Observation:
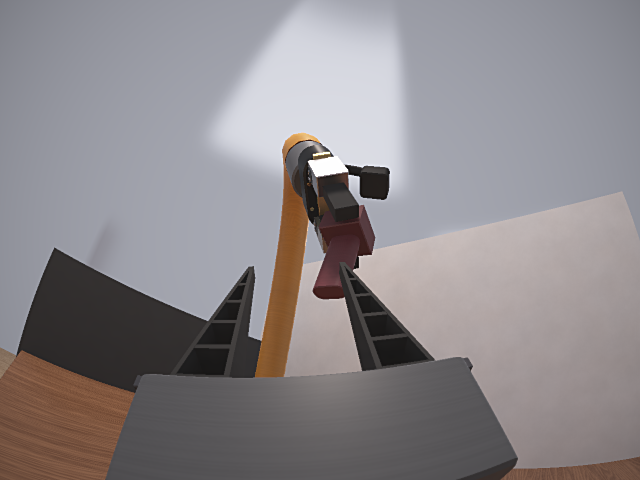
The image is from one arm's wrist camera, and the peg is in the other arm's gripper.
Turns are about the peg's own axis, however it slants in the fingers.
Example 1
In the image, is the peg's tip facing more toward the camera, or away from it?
Toward

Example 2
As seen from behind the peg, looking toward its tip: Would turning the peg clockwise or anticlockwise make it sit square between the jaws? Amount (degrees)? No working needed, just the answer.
17 deg anticlockwise

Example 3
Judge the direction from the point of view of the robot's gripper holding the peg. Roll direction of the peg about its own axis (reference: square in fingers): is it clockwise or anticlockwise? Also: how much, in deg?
17 deg clockwise
